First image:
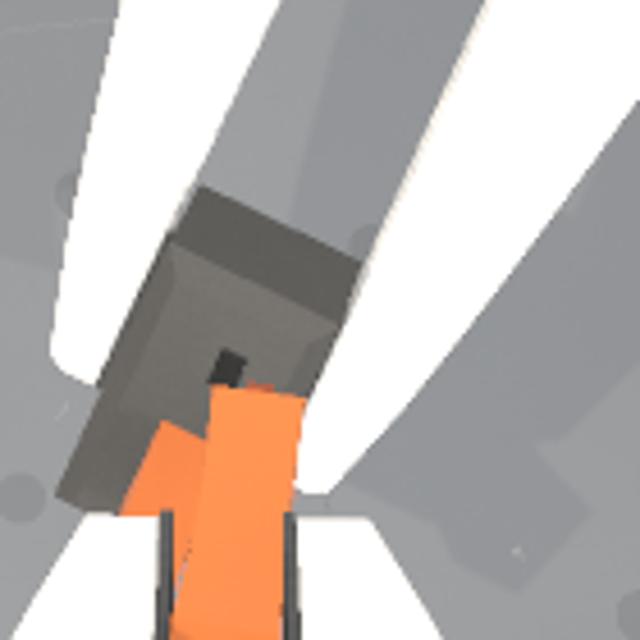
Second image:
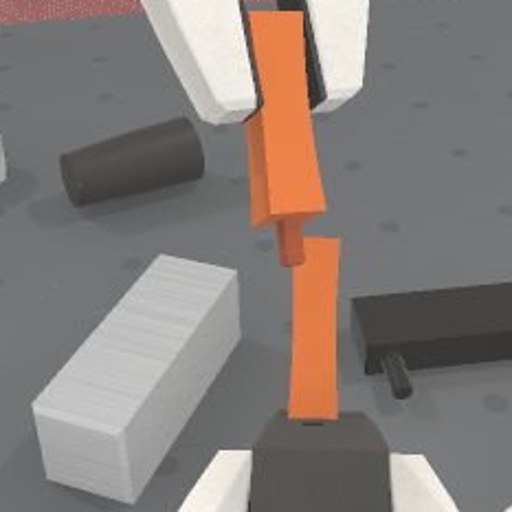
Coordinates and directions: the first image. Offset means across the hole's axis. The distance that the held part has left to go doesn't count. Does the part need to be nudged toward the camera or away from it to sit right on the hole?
Away from it

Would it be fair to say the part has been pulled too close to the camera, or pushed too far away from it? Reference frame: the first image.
pulled

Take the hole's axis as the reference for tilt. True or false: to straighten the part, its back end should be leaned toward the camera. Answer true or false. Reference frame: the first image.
true

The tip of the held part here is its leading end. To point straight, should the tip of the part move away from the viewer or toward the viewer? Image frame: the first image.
away

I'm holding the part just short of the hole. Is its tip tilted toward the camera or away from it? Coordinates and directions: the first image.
Toward the camera.

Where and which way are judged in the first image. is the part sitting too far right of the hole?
yes

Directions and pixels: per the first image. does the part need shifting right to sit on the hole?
no

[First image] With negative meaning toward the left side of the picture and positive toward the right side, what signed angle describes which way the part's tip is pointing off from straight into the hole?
-8°
